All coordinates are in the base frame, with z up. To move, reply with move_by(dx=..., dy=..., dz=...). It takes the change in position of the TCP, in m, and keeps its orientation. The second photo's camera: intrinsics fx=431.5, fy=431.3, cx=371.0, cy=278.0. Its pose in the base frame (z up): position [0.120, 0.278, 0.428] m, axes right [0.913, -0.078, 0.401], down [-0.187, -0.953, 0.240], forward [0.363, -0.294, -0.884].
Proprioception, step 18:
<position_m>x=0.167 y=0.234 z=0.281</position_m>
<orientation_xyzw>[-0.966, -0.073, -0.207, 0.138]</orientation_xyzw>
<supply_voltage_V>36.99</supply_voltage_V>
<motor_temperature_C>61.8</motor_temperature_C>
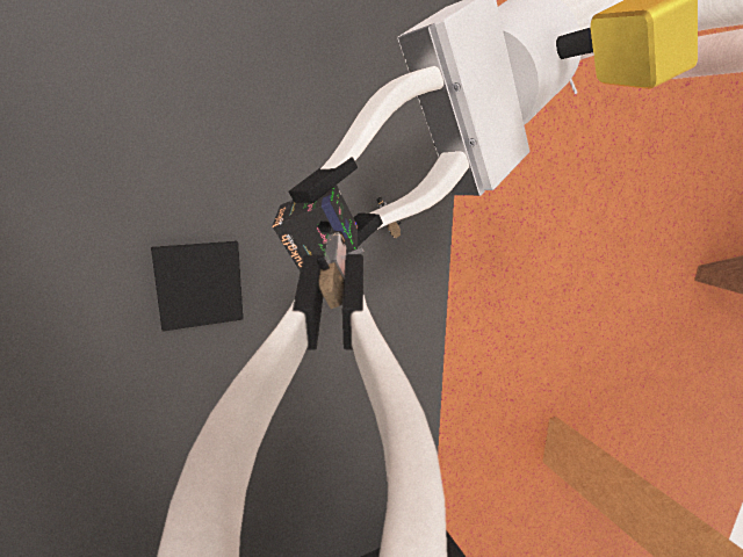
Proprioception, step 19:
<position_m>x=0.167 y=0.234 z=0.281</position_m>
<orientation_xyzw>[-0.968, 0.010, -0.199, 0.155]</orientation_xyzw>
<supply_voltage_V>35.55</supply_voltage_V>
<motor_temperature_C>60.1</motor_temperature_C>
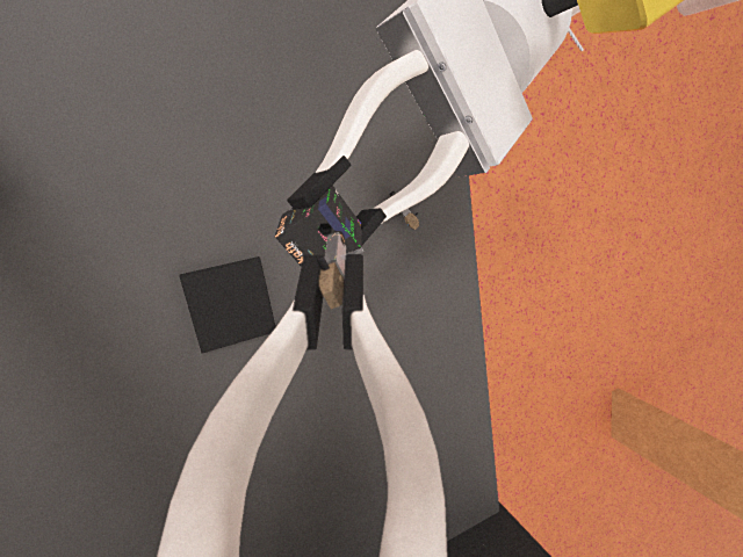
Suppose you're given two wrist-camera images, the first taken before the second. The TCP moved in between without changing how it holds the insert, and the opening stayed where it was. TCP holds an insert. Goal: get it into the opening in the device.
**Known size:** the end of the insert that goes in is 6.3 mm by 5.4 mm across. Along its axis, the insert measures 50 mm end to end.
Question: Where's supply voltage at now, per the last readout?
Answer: 35.55 V

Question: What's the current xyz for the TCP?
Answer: x=0.167 y=0.234 z=0.281

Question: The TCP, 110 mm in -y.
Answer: move_by(dx=0.000, dy=-0.110, dz=0.000)
